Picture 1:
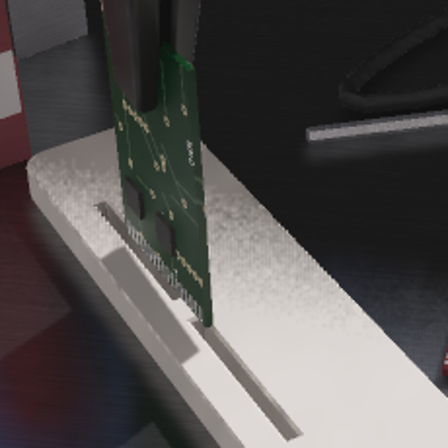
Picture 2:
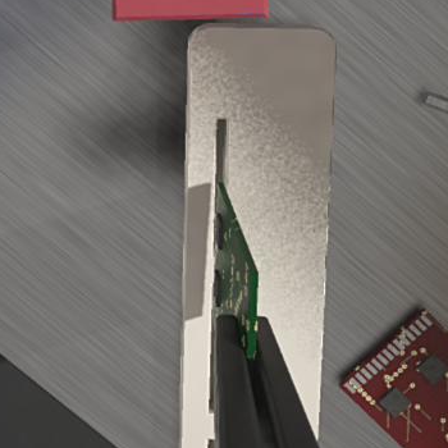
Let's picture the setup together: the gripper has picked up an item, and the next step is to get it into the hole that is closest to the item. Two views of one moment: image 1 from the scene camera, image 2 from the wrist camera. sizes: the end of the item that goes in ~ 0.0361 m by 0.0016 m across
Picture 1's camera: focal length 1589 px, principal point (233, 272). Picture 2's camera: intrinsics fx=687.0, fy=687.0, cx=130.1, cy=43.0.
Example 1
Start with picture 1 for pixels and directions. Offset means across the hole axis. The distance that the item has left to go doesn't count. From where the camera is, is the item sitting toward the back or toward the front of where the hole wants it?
front
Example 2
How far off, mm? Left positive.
-5.3 mm
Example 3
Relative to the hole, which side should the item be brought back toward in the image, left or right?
Left
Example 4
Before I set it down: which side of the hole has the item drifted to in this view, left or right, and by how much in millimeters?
Right, 5.3 millimeters
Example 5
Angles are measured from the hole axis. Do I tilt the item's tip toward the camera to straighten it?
No.
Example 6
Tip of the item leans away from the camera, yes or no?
No
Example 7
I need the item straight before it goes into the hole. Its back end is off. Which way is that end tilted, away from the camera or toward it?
Away from the camera.
